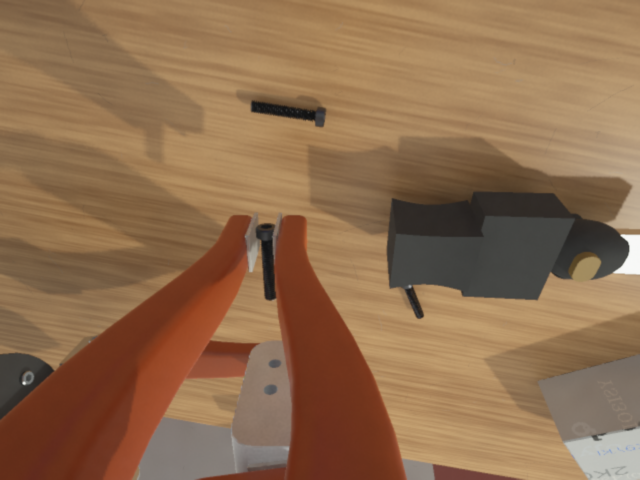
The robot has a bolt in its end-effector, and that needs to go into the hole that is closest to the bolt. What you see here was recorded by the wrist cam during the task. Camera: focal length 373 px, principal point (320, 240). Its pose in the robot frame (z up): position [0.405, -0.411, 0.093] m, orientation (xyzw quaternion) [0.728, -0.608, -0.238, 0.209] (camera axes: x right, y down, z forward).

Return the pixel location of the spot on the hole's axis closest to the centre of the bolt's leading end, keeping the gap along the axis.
(270, 297)
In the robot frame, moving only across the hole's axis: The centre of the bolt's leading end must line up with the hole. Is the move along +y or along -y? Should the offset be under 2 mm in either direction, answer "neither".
neither
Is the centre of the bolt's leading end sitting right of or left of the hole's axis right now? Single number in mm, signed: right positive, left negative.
0.0
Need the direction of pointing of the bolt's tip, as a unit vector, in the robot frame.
[-0.97, -0.16, 0.19]
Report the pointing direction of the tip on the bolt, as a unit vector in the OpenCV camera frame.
[0.00, 0.90, 0.43]
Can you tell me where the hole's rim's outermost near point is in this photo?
(275, 367)
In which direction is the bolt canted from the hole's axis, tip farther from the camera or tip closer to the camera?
Farther
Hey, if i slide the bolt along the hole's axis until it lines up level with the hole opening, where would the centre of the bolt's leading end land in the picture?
(274, 363)
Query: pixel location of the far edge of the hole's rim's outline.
(274, 359)
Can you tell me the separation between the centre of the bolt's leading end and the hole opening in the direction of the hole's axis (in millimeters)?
25.1
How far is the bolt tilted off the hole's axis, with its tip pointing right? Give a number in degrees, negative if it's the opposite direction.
+0.1
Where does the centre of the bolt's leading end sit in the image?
(270, 297)
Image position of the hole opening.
(274, 363)
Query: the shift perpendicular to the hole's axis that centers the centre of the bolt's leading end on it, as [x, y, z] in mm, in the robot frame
[0.0, 0.0, 0.0]
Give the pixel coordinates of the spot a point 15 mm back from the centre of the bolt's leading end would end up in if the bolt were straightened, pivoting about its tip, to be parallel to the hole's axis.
(268, 252)
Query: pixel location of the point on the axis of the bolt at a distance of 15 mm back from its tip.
(268, 254)
